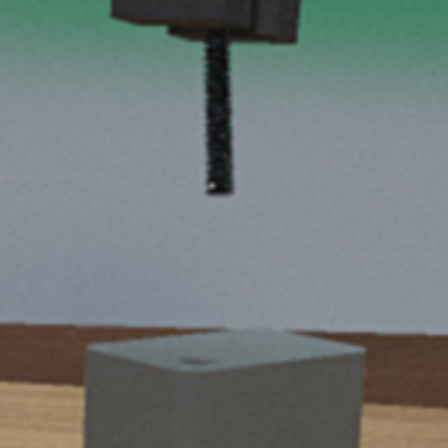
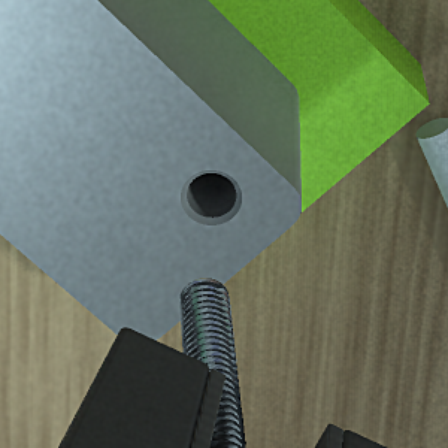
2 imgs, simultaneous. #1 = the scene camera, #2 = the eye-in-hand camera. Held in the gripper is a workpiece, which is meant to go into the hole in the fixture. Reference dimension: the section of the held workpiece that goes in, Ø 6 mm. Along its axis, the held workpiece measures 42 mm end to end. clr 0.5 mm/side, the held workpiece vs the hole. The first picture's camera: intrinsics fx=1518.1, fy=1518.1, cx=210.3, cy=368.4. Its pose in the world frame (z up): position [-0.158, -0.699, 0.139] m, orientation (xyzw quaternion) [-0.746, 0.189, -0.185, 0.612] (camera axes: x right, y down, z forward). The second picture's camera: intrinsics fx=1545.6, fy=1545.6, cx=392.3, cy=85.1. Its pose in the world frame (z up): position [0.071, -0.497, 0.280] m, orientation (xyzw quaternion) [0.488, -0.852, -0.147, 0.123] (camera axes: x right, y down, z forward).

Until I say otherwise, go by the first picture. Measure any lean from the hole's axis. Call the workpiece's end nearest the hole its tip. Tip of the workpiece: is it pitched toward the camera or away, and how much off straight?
Away, 5°

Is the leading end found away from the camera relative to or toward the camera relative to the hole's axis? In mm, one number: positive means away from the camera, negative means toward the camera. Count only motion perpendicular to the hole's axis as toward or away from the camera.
-1

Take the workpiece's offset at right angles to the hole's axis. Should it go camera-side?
No.

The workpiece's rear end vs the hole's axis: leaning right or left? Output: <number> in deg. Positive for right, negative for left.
-4

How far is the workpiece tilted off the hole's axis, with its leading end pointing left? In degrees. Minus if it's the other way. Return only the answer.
-4

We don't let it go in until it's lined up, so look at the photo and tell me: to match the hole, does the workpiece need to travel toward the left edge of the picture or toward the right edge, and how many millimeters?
Toward the left edge, 3 mm

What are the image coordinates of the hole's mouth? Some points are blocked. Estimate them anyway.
[196, 360]

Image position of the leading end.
[220, 194]

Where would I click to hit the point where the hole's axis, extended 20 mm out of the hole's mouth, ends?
[201, 262]

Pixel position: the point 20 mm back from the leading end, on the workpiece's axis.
[218, 92]

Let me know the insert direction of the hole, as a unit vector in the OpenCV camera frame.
[-0.05, 0.98, 0.18]

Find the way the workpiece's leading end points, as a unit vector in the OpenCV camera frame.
[0.03, 0.96, 0.27]

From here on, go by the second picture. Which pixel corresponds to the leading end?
[204, 297]

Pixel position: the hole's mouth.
[211, 197]

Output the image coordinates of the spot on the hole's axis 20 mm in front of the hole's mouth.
[204, 266]

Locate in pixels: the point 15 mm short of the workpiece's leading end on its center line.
[210, 373]

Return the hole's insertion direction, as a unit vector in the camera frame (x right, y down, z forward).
[-0.07, -0.37, 0.93]

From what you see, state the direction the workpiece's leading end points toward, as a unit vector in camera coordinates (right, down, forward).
[-0.16, -0.43, 0.89]

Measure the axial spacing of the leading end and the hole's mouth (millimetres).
34

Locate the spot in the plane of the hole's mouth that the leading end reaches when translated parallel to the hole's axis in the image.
[215, 176]

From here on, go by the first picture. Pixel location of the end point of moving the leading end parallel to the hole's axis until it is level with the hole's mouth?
[212, 361]

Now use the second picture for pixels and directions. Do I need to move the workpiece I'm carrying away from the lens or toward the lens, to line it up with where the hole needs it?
I need to move it away from the lens.
